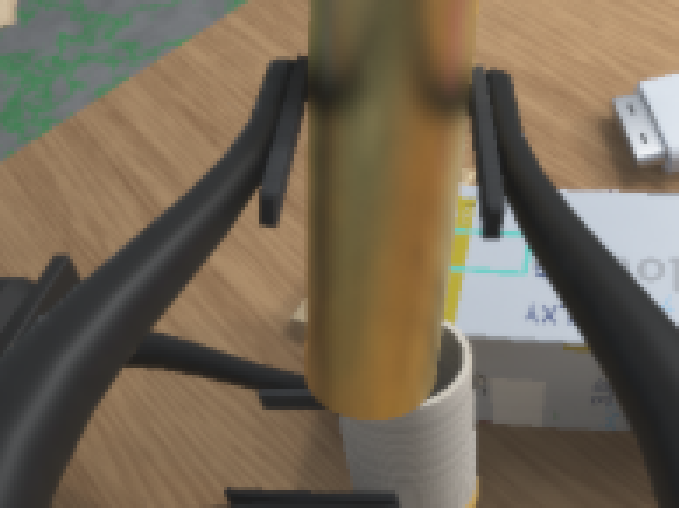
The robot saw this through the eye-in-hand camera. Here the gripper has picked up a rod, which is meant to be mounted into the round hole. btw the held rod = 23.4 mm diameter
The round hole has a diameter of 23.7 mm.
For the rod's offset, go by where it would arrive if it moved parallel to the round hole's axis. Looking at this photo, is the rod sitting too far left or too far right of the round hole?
It's sitting too far left.

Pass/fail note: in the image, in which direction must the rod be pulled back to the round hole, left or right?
Right

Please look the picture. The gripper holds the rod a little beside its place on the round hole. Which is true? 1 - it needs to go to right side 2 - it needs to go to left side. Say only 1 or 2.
1

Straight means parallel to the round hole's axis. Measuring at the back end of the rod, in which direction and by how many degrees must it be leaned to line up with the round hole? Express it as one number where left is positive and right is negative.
+8°

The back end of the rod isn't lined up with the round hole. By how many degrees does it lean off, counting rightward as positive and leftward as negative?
+8°

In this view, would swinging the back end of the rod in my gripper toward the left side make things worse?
No

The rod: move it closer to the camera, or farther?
Farther

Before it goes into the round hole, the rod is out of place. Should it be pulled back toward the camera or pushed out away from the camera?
Pushed out

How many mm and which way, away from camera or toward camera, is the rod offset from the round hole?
5 mm toward the camera.
